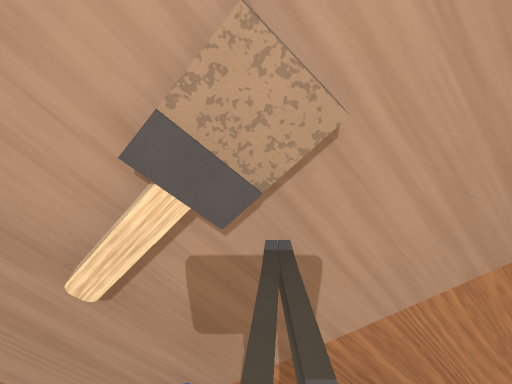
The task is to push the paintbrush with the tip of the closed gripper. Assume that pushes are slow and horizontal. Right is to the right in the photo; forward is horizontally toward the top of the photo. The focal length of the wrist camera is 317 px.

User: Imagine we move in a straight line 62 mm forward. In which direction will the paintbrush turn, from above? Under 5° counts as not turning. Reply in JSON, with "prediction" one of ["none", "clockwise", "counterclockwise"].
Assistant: {"prediction": "counterclockwise"}
